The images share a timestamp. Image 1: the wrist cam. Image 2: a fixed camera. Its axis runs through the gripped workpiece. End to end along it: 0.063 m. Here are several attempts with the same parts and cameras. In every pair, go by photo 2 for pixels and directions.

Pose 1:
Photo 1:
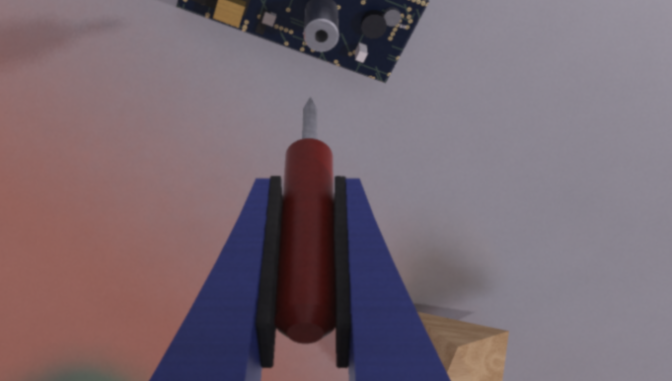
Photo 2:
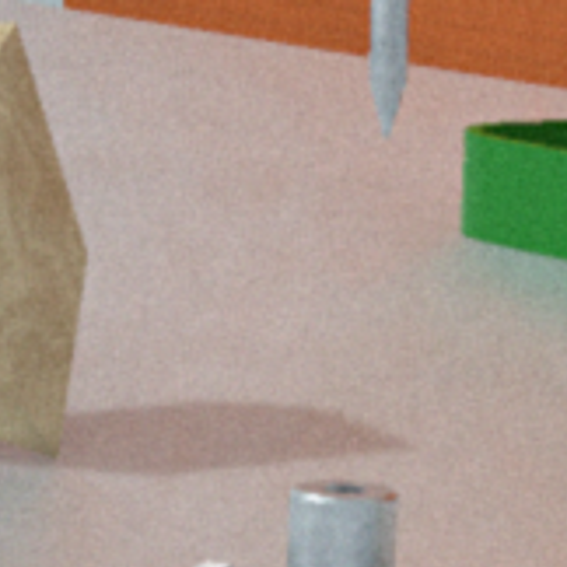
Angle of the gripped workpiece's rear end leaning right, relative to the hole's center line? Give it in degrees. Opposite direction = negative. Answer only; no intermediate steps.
0
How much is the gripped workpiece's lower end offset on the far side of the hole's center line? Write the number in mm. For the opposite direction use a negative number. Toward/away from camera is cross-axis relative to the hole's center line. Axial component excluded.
0.1
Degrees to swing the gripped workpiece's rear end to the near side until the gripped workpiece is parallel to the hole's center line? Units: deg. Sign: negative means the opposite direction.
1
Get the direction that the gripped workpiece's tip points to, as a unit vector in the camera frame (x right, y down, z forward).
[-0.04, 0.97, 0.26]

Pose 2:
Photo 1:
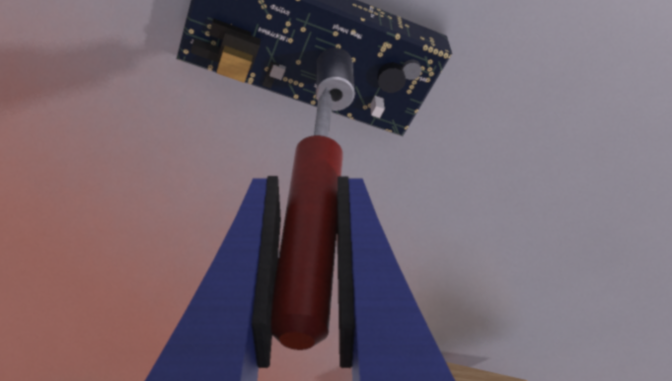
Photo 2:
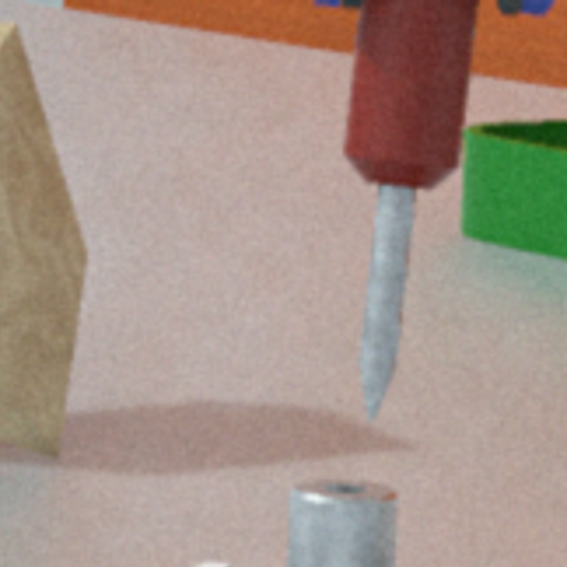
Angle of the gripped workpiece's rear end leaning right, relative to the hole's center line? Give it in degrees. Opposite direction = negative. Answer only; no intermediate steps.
4
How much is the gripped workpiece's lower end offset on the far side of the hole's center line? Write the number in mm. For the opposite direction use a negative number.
-6.1
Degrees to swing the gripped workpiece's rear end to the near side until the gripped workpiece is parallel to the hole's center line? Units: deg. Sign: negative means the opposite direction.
6
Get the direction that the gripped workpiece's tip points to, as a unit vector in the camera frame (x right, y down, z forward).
[-0.12, 0.98, 0.18]

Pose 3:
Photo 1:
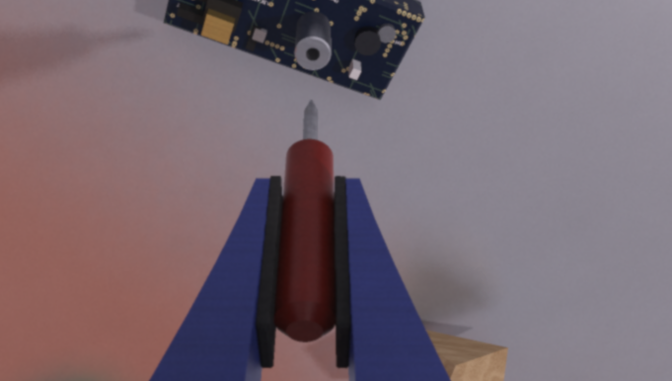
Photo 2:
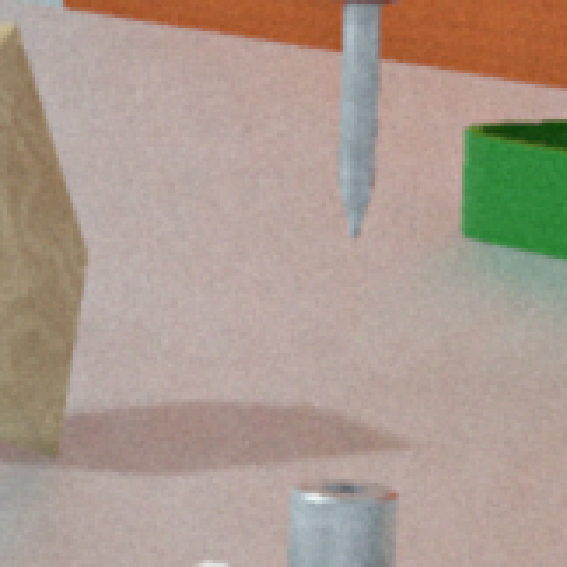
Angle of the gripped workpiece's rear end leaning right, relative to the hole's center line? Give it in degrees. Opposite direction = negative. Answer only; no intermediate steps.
0
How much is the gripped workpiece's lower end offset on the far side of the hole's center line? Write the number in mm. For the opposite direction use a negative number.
0.0
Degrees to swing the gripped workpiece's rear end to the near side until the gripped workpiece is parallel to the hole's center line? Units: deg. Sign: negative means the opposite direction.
0
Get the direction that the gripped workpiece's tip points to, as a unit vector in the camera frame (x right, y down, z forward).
[-0.04, 0.96, 0.27]
